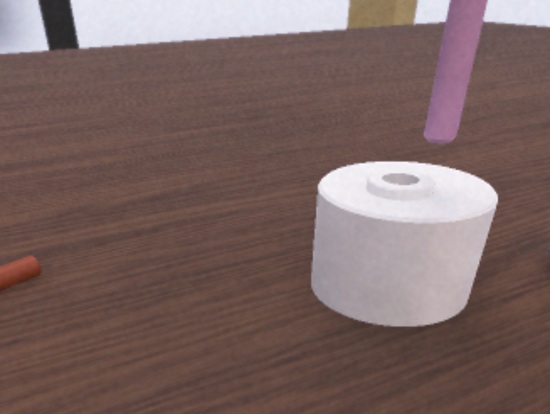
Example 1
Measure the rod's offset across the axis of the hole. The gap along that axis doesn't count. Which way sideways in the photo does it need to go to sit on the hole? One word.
left

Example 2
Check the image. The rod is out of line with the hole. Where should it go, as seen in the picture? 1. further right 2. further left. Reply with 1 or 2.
2

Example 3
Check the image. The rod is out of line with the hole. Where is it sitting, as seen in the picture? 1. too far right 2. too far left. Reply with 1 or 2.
1
